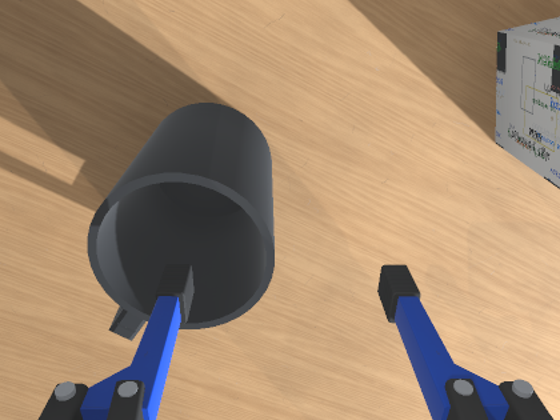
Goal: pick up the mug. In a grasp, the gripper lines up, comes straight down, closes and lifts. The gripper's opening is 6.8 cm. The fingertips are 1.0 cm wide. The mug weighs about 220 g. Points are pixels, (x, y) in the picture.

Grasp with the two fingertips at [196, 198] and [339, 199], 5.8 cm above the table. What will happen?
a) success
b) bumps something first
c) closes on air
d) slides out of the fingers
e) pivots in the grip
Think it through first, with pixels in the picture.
Way in: clear.
The fingers overlap it by 4.5 cm from their tips.
Width at the pads: 0.4 cm
Once gripped, the pads press on it head-on.
Weight: about 220 g
Center of mass: [194, 206], 3.9 cm horizontally from the middle of where it's gripped
The pads can hold that.
Answer: a
